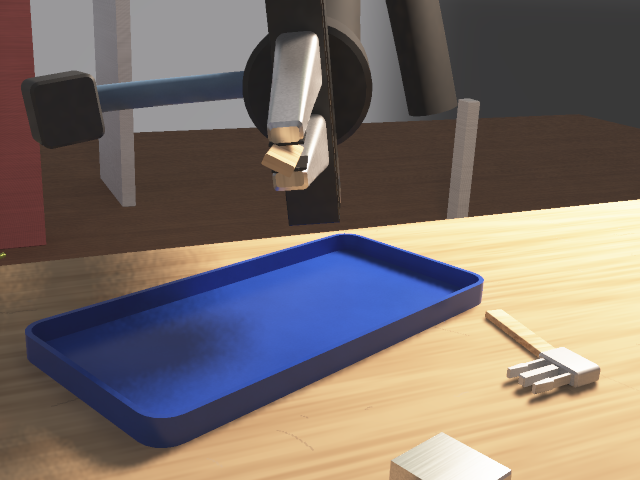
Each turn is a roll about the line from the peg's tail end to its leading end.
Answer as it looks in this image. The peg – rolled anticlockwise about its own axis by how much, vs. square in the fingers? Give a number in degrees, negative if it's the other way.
-31

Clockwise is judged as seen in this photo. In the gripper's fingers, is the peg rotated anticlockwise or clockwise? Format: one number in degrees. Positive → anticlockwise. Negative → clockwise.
-31

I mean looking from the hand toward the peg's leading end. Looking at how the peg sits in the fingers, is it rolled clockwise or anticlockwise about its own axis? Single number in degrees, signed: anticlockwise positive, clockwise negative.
31

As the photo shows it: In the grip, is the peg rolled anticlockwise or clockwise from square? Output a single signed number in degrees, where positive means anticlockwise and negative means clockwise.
-31
